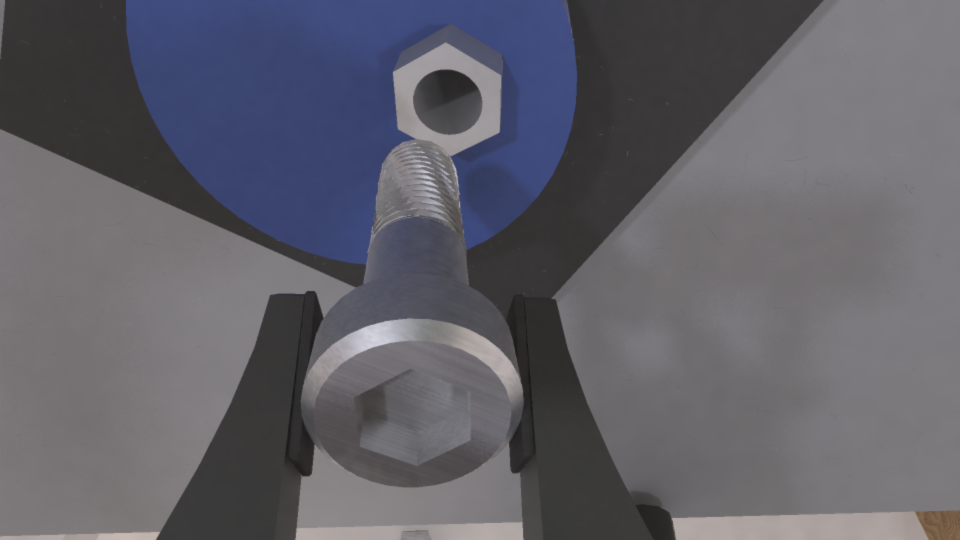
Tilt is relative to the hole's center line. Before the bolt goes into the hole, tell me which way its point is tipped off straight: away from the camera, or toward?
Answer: Away
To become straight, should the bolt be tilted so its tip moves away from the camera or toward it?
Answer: It should be tilted so its tip moves toward the camera.
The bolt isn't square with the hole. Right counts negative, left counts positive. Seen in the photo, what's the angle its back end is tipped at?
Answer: -5°
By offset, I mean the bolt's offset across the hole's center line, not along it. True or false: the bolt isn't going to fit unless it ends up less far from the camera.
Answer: True
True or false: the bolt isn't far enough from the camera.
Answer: False
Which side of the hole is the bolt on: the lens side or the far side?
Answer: the far side
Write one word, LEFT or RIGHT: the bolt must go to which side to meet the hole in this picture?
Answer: RIGHT
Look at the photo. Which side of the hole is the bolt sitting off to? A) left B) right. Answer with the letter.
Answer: A
